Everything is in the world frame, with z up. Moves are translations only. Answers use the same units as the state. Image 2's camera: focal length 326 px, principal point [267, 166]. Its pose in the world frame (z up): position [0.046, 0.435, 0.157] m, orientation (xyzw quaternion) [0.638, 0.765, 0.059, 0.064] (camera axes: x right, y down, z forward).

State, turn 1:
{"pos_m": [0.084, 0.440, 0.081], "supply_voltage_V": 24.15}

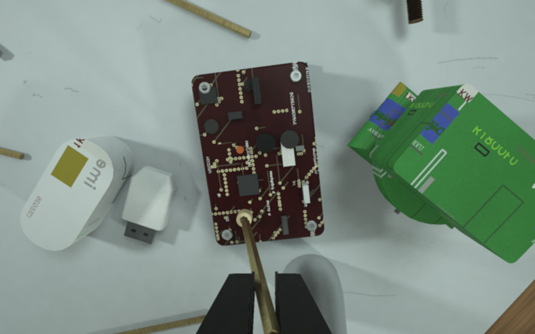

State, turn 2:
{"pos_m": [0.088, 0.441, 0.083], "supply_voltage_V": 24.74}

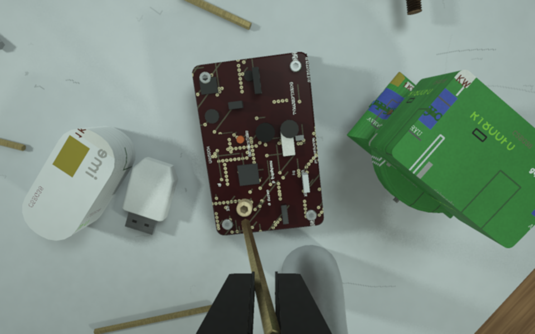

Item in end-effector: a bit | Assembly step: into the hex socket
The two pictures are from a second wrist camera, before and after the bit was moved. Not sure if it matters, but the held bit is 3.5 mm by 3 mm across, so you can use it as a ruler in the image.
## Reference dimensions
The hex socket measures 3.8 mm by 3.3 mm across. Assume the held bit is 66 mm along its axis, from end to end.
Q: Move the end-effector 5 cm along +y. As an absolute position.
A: [0.088, 0.491, 0.083]
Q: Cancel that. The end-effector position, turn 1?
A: [0.084, 0.440, 0.081]
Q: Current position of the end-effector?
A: [0.088, 0.441, 0.083]
